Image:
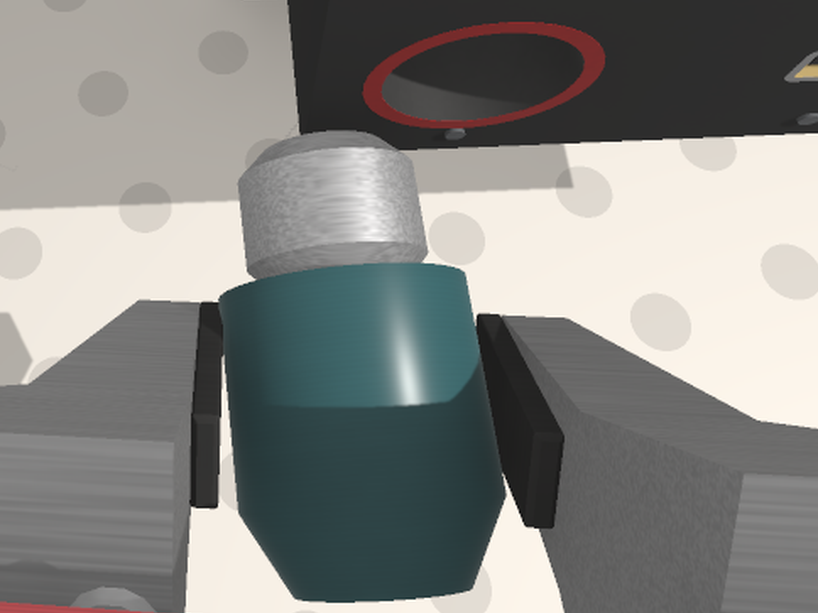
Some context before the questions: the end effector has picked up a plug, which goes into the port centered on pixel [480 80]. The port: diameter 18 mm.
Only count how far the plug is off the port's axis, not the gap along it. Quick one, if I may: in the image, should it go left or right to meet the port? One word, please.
right
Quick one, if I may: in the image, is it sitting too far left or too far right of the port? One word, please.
left
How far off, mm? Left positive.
15.7 mm
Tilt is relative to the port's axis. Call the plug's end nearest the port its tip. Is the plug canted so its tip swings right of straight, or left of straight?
Left
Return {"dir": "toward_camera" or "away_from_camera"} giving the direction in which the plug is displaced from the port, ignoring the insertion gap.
{"dir": "away_from_camera"}
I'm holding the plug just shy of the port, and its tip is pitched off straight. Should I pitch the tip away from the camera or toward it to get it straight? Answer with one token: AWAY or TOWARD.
AWAY
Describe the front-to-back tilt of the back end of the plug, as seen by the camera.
Leaning away from the camera
